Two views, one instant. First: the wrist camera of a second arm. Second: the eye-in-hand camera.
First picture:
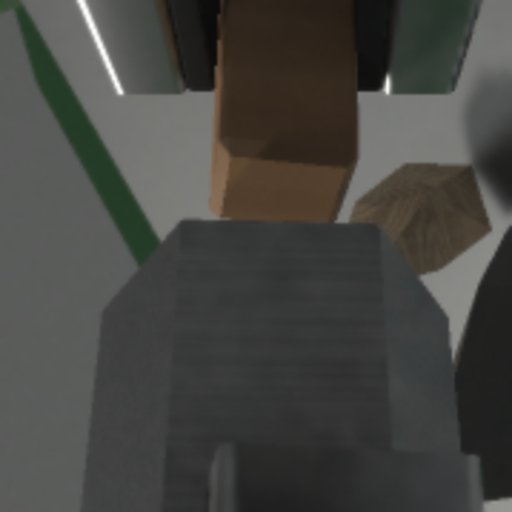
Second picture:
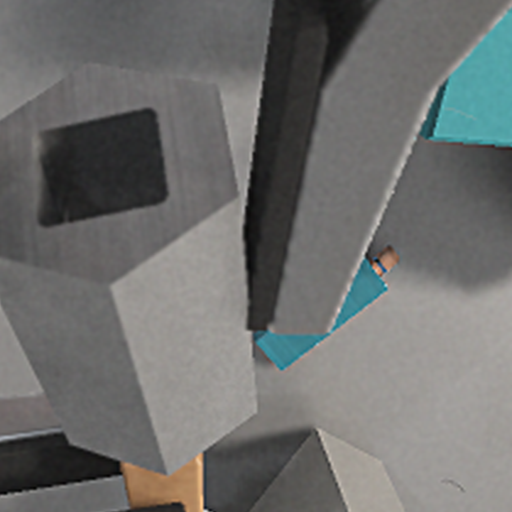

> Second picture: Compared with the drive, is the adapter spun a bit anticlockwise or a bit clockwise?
anticlockwise

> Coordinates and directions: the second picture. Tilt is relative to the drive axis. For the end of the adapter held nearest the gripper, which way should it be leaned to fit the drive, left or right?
right
